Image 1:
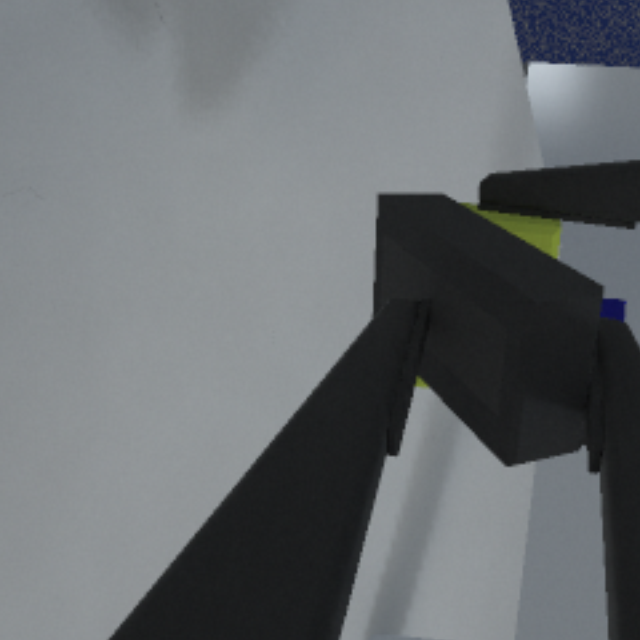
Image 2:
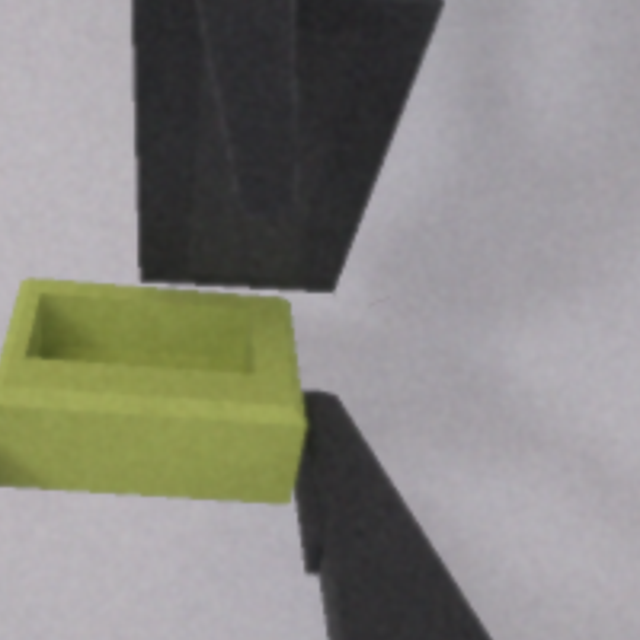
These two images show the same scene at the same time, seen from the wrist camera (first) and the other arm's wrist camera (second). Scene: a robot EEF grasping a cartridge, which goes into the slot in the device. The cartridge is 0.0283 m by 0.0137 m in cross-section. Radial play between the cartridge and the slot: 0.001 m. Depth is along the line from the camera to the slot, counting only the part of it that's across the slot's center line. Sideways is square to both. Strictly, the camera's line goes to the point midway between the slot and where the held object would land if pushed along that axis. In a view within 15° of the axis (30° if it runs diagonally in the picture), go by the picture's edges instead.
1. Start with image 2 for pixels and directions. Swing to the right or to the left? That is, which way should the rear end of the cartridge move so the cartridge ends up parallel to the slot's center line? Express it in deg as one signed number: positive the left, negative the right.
0
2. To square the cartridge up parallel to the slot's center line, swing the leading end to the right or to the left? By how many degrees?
0°
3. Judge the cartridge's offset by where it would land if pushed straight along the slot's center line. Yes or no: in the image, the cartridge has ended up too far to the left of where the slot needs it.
No
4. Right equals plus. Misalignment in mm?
12.1 mm
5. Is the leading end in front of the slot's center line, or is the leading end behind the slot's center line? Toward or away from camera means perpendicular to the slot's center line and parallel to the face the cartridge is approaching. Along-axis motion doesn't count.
Behind
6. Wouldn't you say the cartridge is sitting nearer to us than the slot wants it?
No
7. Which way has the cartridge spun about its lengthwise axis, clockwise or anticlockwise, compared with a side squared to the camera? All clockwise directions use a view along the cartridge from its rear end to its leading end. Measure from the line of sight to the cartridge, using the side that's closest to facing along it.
Anticlockwise
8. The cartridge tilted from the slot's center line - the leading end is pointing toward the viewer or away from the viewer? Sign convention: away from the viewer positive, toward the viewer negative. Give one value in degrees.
31
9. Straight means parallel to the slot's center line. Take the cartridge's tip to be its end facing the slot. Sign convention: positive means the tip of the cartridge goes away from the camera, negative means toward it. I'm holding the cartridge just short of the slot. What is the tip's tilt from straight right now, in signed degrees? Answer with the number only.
31
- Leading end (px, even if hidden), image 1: (404, 259)
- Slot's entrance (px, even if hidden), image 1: (478, 317)
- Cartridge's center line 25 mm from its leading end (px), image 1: (457, 301)
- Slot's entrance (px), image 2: (143, 332)
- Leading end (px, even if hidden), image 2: (237, 250)
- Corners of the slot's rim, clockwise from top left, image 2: (40, 293), (251, 309), (255, 374), (24, 357)
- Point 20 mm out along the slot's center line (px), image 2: (152, 201)
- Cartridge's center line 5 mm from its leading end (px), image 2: (240, 233)
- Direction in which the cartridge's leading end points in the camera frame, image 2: [-0.06, 0.35, 0.94]
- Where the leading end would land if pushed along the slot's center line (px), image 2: (233, 279)
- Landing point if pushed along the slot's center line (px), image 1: (408, 253)
